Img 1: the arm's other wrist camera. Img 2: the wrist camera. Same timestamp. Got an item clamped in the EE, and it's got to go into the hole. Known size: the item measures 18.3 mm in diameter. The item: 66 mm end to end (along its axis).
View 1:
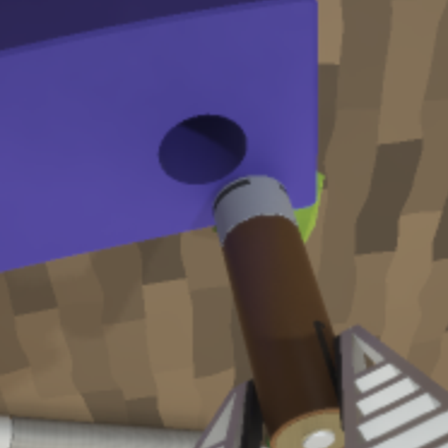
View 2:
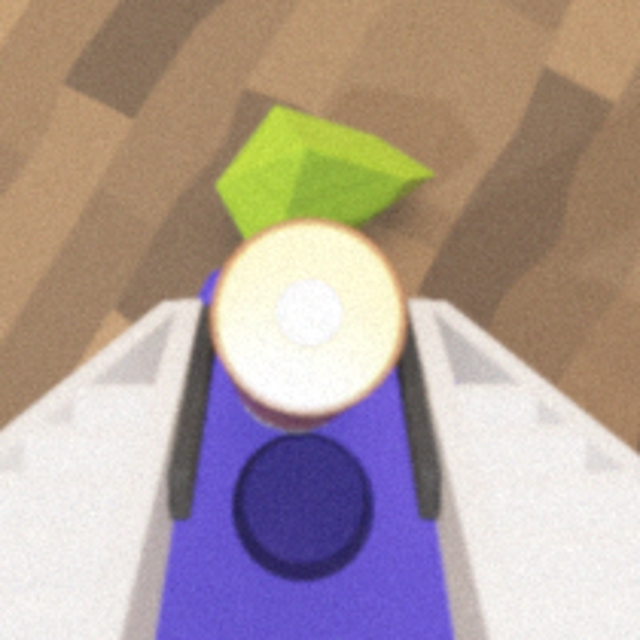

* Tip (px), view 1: [250, 203]
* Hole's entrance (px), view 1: [203, 150]
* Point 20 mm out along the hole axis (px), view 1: [220, 209]
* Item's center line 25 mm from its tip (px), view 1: [272, 280]
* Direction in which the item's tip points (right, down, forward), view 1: [-0.23, -0.78, 0.58]
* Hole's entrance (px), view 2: [303, 505]
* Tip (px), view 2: [295, 367]
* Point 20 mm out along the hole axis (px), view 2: [303, 510]
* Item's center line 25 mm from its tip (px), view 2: [299, 351]
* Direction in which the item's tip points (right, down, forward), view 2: [-0.03, 0.26, 0.96]
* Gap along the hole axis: 2.7 mm
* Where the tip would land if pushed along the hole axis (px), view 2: [295, 368]
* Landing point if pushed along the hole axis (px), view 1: [247, 196]
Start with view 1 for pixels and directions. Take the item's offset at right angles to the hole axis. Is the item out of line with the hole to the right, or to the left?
right
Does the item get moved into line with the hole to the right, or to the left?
left
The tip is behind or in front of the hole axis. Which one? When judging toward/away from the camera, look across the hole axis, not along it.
Behind
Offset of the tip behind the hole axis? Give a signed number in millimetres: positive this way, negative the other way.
+17.8
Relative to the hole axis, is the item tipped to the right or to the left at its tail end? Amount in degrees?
1.5 degrees left
